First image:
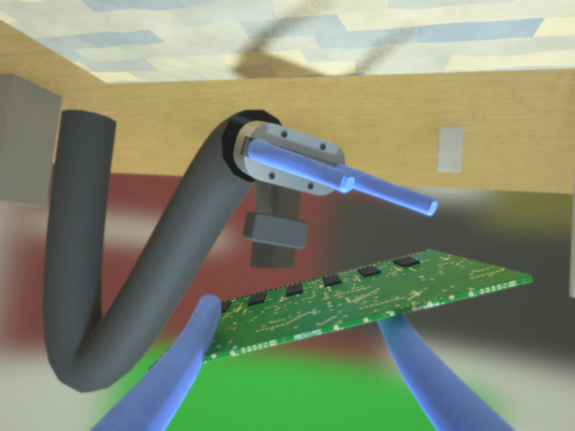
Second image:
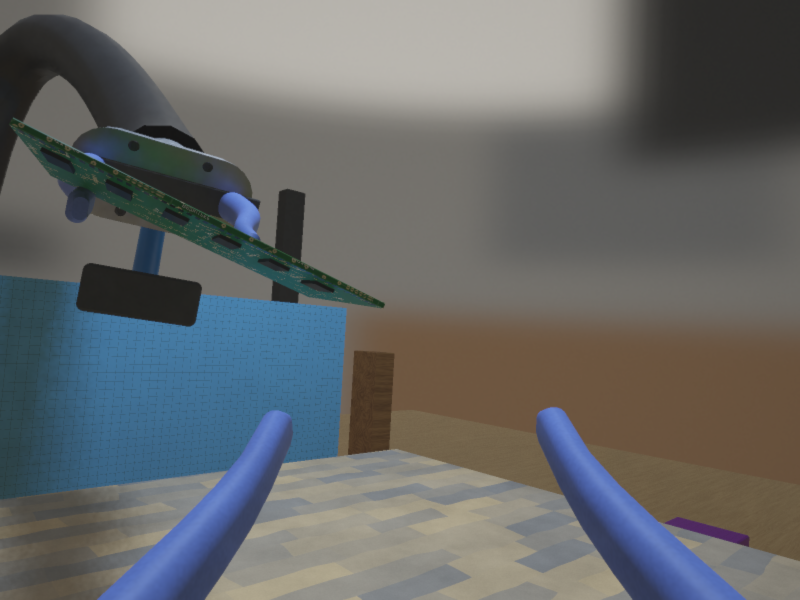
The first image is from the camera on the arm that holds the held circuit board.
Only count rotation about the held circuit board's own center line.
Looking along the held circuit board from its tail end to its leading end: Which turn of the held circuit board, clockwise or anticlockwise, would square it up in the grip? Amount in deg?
clockwise, 13 degrees

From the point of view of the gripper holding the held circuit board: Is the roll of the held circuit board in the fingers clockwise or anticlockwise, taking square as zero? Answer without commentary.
anticlockwise

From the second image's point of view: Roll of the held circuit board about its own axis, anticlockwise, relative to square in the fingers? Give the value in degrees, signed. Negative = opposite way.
-13
